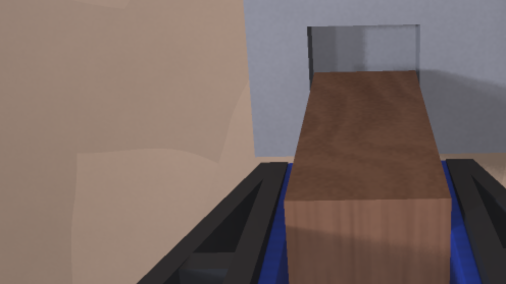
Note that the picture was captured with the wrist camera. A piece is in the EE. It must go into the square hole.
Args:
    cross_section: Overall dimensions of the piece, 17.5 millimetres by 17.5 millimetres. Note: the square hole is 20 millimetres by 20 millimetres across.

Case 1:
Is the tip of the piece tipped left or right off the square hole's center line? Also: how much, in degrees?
0°
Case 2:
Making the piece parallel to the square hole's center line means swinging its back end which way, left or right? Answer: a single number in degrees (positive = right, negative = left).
0
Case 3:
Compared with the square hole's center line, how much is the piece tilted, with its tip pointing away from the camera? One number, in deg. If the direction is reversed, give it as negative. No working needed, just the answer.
0
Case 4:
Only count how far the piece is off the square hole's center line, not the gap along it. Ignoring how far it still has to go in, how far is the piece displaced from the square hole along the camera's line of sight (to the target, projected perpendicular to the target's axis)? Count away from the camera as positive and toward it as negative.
+6 mm
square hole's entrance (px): (364, 78)
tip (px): (365, 117)
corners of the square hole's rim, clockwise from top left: (306, 26), (420, 24), (419, 128), (311, 130)
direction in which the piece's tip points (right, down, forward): [0.01, -0.26, 0.97]
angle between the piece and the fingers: 0°
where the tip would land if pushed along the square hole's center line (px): (365, 110)
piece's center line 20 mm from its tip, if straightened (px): (366, 173)
